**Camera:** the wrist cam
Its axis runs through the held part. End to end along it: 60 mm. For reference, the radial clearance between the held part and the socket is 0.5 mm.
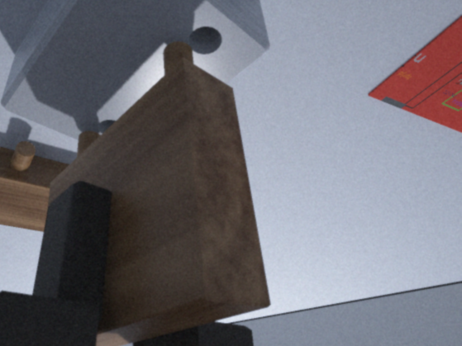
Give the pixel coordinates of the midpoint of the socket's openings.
(152, 90)
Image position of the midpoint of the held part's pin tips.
(128, 99)
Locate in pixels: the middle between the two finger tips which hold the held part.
(125, 213)
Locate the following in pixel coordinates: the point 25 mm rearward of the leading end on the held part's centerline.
(128, 179)
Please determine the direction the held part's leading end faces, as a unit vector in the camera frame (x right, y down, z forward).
[-0.08, -0.86, 0.50]
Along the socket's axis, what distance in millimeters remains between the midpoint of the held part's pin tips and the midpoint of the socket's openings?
1.8 mm
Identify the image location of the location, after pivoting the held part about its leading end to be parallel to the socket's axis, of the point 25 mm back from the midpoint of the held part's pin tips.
(123, 177)
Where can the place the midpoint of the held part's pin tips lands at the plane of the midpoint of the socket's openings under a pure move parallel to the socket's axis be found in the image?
(129, 94)
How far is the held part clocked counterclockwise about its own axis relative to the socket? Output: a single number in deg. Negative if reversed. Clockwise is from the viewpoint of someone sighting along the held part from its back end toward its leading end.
0
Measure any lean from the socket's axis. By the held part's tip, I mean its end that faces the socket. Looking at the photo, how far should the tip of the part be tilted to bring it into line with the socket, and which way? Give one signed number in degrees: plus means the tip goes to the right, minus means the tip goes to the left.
2°
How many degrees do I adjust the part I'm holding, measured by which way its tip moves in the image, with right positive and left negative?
2°
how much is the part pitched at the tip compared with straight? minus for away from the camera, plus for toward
+2°
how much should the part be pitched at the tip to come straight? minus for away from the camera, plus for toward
-2°
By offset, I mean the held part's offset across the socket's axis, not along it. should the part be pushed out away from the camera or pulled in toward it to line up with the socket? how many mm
pulled in toward the camera, 2.4 mm
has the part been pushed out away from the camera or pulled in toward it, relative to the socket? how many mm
pushed out away from the camera, 2.4 mm
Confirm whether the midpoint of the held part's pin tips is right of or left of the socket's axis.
Left
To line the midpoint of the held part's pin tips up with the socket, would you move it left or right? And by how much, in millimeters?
6.2 mm right
